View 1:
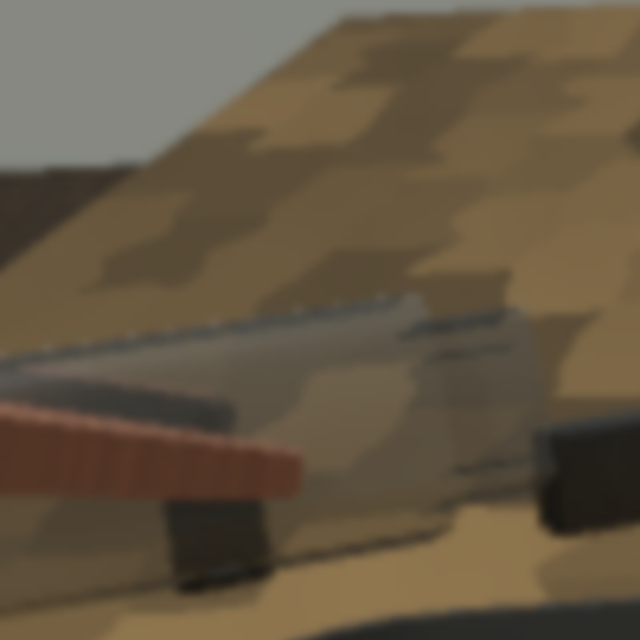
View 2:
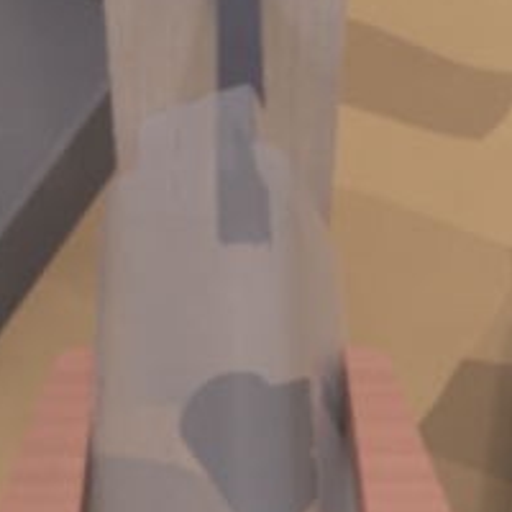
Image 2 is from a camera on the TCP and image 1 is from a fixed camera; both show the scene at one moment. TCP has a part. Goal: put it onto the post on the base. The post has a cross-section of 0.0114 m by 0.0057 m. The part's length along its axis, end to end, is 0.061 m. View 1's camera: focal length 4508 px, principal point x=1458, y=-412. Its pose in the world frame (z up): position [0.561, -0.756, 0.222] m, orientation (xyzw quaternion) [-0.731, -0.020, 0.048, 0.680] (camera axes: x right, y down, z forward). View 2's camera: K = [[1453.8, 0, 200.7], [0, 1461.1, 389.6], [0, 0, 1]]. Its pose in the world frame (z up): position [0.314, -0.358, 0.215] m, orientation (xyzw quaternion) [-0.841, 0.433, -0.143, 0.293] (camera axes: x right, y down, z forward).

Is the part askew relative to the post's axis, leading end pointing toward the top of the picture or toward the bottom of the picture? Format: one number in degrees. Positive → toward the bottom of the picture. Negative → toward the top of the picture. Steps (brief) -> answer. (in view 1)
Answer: Leading end at x=526, y=400
20 mm back along its center line: x=343, y=431
If it were straight, that would be at x=343, y=431
The difference has a component of 0.2 px toward the bottom of the picture
At about 9.58 px/mm, that's 0.2 / 9.58 = 0.0 mm
Its back end leans asin(0.0 / 20) = 0° that way
Final answer: 0
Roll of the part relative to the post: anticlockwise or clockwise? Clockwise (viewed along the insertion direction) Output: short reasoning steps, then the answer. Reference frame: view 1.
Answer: Across its leading end, its midline runs from x=511, y=314 to x=541, y=487
Matched to the post, that would run from x=521, y=314 to x=531, y=487
So it's rolled about 21° anticlockwise
Final answer: Anticlockwise
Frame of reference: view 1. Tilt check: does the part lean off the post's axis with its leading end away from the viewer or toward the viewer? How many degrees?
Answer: 0°
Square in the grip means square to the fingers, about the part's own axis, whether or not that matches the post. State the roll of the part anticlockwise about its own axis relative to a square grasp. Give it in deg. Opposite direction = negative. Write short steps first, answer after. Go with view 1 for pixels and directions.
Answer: Across its leading end, its midline runs from x=511, y=314 to x=541, y=487
Square in the fingers, that would run from x=521, y=314 to x=531, y=487
So it's rolled about 21° anticlockwise
Final answer: 21
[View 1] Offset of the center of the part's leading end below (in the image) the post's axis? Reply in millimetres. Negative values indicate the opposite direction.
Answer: -9.0
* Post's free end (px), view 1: x=539, y=484
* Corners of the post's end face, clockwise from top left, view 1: x=529, y=432, x=543, y=441, x=548, y=537, x=534, y=527
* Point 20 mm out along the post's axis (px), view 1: x=355, y=517
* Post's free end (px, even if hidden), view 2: x=241, y=216
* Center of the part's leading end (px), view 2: x=223, y=160
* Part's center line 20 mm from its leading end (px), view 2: x=225, y=298
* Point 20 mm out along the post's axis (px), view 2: x=243, y=352
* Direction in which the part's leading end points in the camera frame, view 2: [0.00, -0.79, 0.62]
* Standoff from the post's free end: 0.2 mm
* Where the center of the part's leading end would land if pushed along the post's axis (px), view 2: x=223, y=159
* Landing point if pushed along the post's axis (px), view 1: x=528, y=400
